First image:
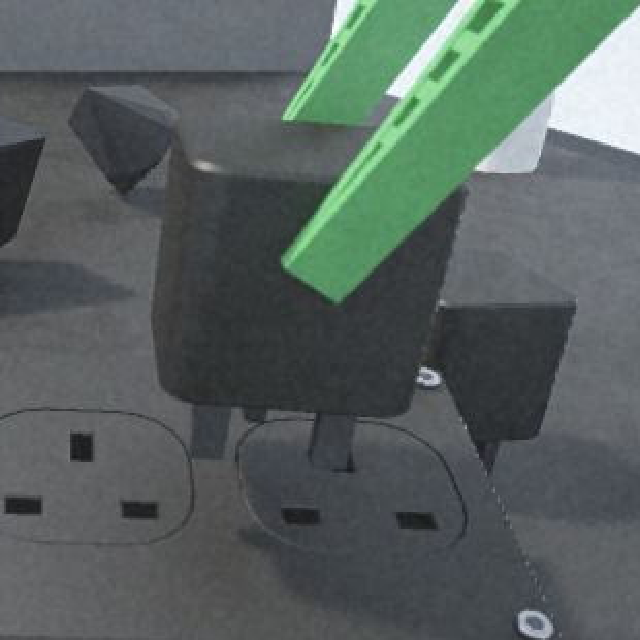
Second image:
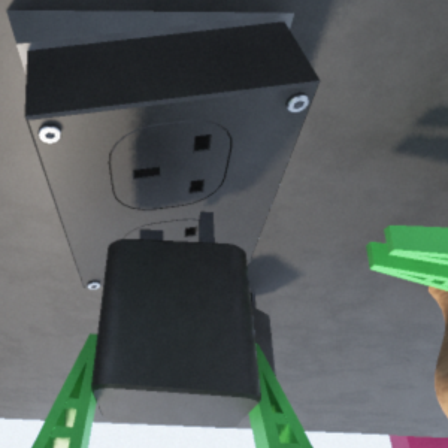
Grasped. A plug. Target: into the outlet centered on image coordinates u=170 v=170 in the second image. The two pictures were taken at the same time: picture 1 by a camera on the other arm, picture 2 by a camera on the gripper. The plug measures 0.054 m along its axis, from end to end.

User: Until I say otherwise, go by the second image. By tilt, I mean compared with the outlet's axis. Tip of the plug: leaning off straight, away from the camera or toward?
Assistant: Away

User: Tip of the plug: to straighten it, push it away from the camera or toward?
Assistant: Toward

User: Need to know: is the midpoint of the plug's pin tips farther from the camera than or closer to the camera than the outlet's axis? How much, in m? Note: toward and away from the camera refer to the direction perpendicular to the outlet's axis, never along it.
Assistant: Farther, 0.020 m

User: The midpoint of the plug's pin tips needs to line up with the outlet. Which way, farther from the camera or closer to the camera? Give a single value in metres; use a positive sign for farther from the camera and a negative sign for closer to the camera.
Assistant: -0.020

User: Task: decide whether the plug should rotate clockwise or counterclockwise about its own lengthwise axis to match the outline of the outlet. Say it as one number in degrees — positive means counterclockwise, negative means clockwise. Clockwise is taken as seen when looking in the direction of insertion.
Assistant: 1

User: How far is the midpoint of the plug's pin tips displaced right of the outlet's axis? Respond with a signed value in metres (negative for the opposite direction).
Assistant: -0.003

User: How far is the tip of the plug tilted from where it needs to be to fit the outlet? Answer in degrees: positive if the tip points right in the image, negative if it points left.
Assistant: +11°

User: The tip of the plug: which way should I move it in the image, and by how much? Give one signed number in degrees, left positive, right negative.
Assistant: 11°
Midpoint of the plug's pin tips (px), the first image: (257, 433)
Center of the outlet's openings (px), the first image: (348, 482)
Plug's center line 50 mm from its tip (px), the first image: (307, 170)
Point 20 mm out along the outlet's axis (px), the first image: (373, 403)
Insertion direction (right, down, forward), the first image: [-0.06, 0.77, 0.64]
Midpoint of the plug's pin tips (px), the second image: (173, 233)
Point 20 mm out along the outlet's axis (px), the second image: (182, 223)
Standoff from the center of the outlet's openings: 0.011 m
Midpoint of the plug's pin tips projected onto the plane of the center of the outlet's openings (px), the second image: (167, 205)
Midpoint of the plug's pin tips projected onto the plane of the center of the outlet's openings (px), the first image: (247, 477)

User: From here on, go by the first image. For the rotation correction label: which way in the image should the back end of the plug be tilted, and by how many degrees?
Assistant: Right, 2°

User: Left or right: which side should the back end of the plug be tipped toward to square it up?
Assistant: Right
